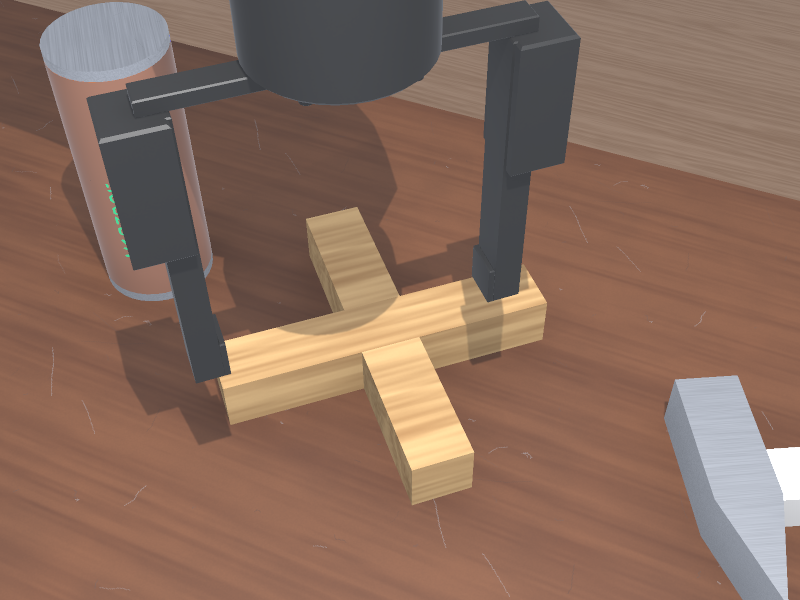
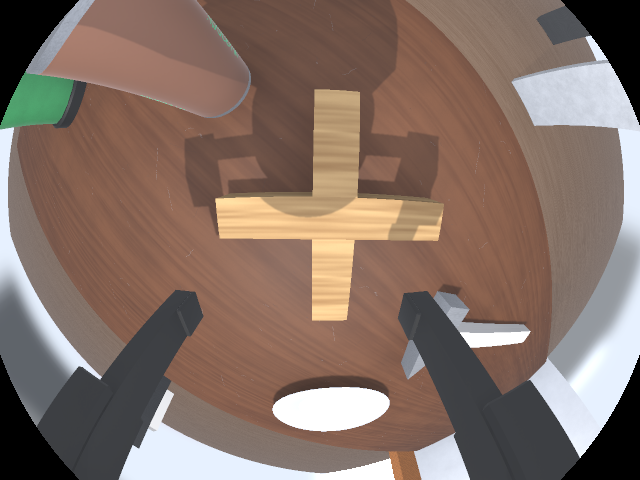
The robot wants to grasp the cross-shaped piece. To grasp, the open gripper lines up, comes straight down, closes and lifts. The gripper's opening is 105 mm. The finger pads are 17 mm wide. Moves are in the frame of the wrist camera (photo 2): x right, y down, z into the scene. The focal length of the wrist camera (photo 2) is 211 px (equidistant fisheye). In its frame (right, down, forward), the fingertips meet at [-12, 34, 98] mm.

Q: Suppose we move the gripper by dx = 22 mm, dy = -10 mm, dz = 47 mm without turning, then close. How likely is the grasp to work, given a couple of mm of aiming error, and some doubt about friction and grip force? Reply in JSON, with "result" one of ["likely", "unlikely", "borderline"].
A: {"result": "likely"}
